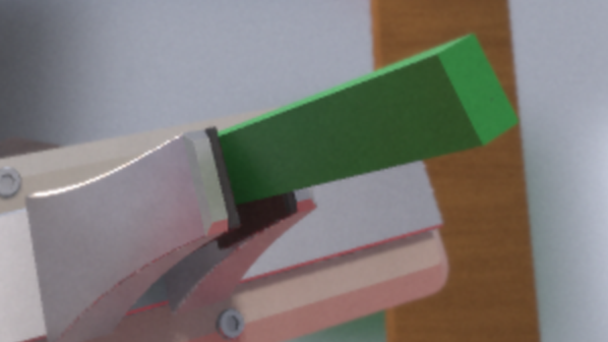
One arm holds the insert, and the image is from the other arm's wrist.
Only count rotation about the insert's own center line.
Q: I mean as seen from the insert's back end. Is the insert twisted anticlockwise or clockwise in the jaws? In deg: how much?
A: clockwise, 15°
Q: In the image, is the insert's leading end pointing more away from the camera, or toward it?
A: toward
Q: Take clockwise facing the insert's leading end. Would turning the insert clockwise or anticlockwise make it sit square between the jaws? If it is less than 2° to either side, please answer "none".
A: clockwise
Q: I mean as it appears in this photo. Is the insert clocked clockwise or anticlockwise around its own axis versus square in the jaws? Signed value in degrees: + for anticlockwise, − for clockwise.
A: +15
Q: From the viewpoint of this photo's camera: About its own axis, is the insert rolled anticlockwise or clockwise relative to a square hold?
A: anticlockwise
